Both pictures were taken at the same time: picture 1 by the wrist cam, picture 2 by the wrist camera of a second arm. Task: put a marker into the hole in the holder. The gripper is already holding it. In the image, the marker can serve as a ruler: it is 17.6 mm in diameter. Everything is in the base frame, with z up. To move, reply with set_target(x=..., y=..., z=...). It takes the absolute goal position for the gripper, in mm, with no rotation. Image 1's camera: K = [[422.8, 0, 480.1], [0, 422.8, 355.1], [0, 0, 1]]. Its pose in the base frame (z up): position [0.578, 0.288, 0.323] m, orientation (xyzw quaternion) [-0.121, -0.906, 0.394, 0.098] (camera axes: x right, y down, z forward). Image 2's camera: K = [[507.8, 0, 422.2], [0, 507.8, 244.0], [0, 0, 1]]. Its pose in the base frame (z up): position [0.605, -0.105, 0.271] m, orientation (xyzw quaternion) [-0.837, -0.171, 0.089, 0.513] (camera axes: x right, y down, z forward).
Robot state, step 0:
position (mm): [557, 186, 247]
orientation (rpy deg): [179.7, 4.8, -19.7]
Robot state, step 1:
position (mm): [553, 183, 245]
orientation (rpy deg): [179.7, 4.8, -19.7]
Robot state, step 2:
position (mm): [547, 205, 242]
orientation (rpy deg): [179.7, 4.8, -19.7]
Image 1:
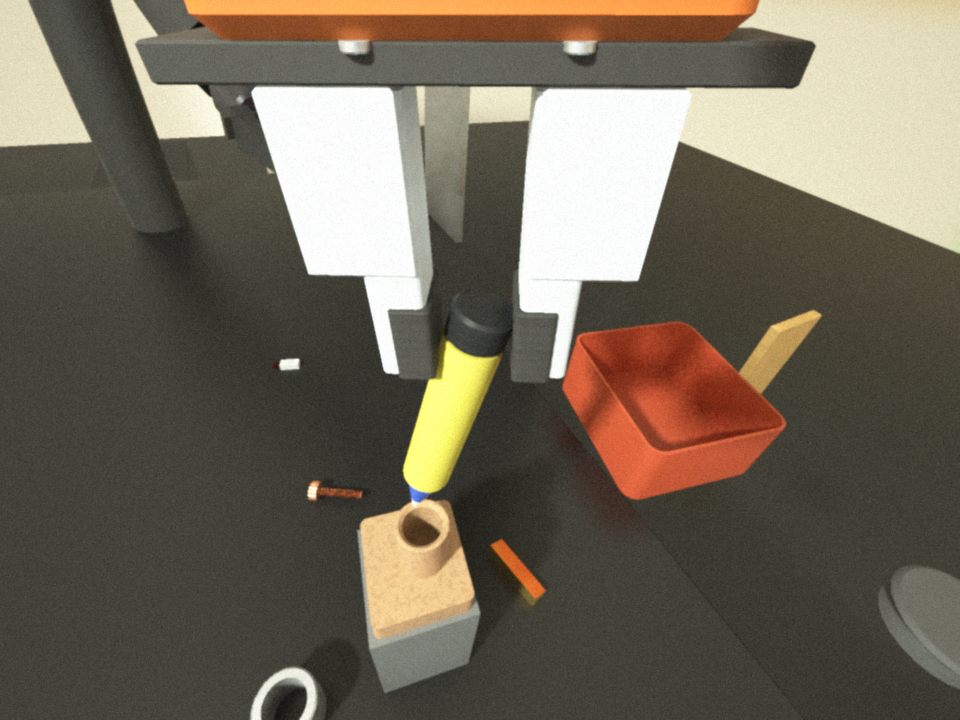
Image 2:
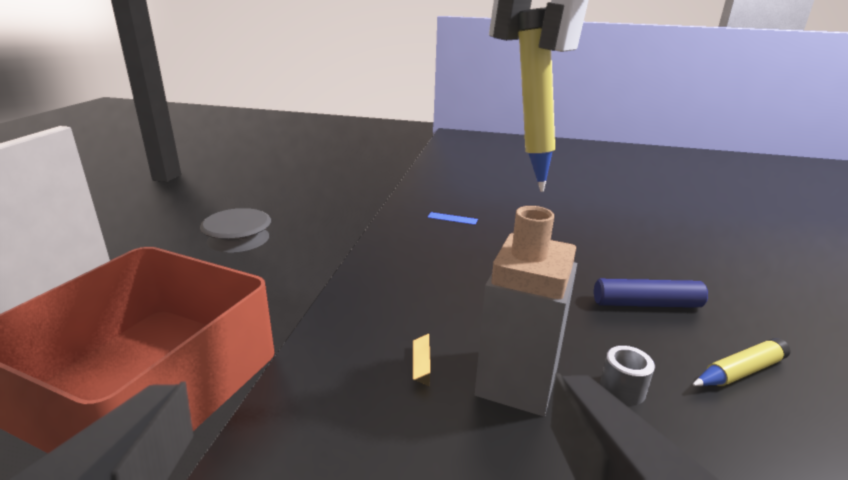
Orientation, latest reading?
[179.7, 4.8, -19.7]
